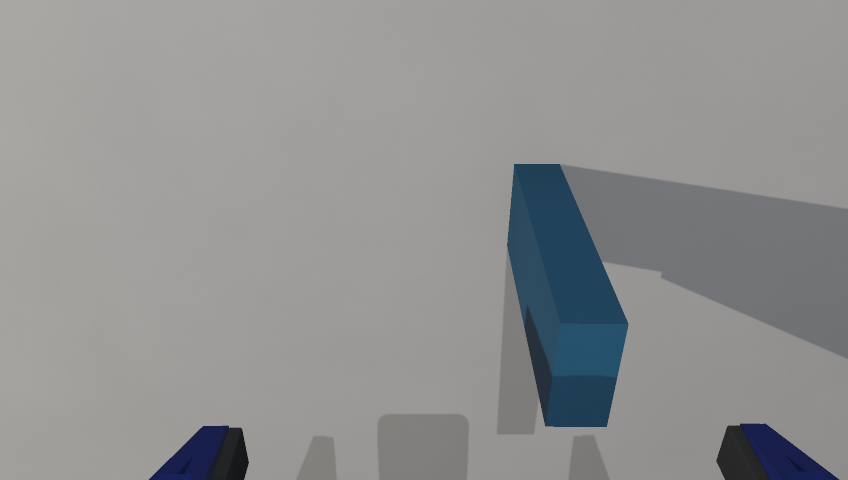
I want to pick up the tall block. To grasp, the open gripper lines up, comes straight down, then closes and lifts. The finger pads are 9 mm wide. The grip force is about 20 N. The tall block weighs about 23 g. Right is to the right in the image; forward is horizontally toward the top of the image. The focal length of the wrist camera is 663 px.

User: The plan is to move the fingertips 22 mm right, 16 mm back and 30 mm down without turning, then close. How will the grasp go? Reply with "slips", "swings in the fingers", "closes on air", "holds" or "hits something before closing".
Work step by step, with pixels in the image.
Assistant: Open fingertips: [384, 390] and [751, 389]
Their height above the table: 61 mm
Way in: clear.
The fingers overlap it by 12 mm from their tips.
Width at the pads: 12 mm
Once gripped, the pads press on it head-on.
Weight: about 23 g
Center of mass: [553, 275], 13 mm horizontally from the middle of where it's gripped
The pads can hold that.
Answer: holds

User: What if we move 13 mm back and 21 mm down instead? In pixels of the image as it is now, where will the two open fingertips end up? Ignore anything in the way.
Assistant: [277, 409] and [667, 407]

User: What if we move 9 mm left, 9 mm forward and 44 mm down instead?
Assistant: [245, 262] and [614, 260]

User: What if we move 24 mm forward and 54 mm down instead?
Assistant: [287, 182] and [651, 180]
